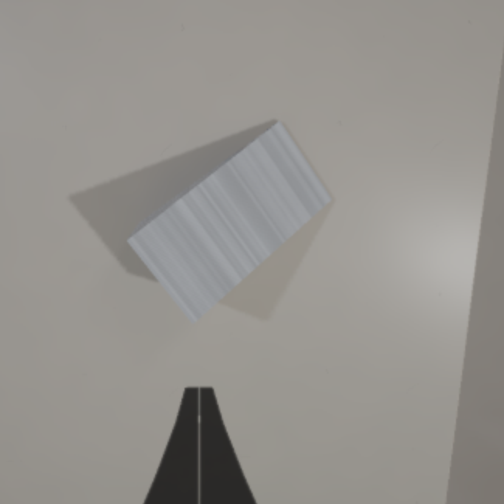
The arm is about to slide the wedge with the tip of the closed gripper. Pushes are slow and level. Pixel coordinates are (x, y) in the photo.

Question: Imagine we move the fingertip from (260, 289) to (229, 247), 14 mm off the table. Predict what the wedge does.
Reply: It slides along with almost no turn.
